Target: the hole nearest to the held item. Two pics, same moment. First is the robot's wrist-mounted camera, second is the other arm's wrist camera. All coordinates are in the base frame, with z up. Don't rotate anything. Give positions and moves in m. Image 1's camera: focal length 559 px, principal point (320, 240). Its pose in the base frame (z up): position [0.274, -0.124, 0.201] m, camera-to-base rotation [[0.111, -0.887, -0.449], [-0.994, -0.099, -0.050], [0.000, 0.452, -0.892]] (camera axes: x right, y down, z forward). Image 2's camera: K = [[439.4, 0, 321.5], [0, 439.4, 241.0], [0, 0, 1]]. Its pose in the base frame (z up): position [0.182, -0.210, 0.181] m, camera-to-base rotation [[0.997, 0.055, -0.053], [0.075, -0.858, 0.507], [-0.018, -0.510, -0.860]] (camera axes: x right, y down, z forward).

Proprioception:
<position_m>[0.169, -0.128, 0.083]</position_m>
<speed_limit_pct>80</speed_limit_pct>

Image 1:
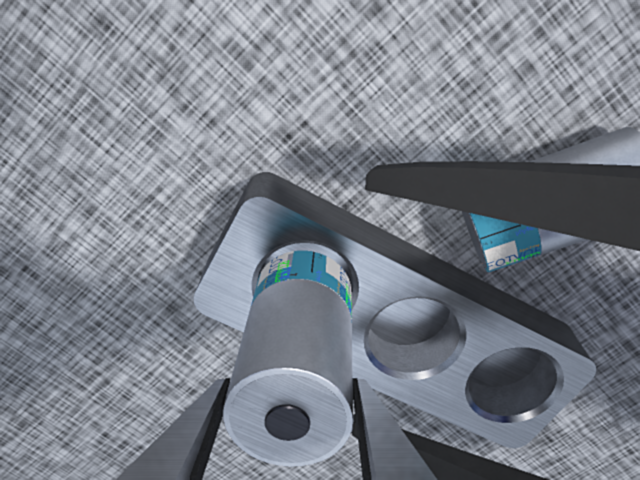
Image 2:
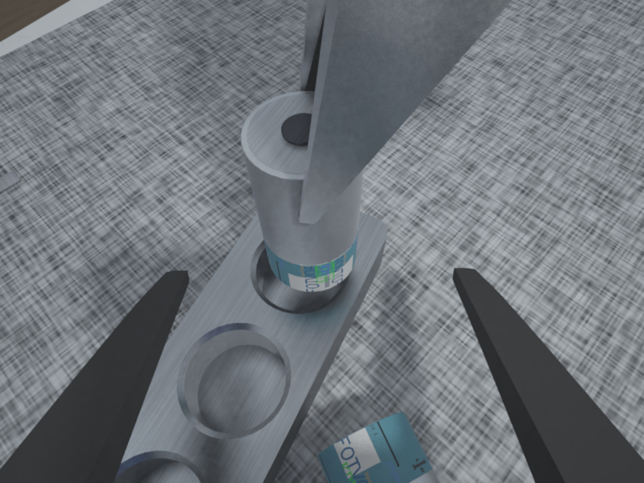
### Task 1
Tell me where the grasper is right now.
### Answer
[0.169, -0.128, 0.083]
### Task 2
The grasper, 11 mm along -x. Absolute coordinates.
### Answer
[0.158, -0.128, 0.083]
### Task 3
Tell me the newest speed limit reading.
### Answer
80%
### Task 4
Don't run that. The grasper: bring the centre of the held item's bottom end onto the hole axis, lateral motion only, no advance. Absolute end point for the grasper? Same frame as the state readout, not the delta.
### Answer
[0.164, -0.129, 0.083]
